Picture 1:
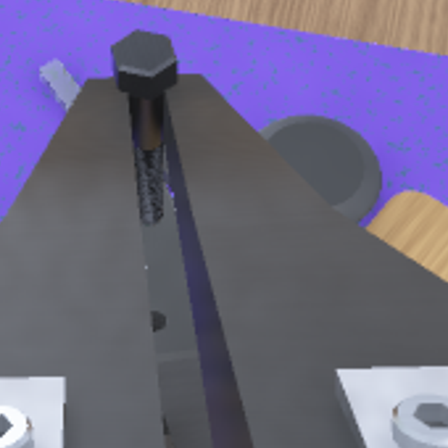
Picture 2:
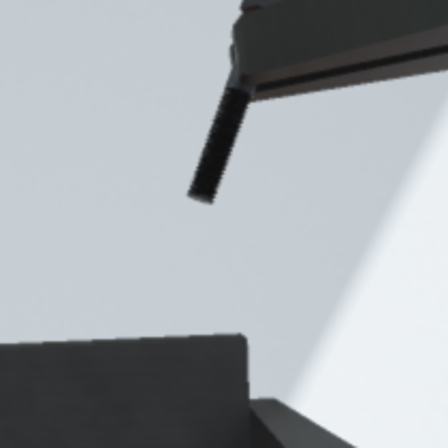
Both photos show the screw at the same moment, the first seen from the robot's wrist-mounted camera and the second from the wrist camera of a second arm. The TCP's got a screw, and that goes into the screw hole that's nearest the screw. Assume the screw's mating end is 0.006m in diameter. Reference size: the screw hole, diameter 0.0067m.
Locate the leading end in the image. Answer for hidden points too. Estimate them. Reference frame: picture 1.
(147, 213)

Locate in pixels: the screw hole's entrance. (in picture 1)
(150, 321)

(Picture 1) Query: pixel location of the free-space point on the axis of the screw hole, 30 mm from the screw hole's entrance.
(145, 190)

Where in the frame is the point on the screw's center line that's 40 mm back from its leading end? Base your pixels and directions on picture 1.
(144, 62)

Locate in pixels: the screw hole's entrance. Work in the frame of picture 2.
(185, 336)

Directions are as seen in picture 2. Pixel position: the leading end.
(199, 199)

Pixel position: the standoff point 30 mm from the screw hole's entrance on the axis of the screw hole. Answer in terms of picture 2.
(180, 187)

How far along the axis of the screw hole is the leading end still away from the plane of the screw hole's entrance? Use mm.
27.3 mm

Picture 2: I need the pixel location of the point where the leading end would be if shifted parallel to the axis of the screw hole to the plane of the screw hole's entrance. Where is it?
(204, 335)

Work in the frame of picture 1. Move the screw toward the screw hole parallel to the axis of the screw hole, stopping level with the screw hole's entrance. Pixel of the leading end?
(151, 333)

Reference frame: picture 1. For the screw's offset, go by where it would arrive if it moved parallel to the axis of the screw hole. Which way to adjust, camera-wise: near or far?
Far.

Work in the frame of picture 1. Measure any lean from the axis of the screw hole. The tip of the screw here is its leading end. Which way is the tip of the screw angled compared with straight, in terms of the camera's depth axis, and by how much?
Away from the camera, 22°
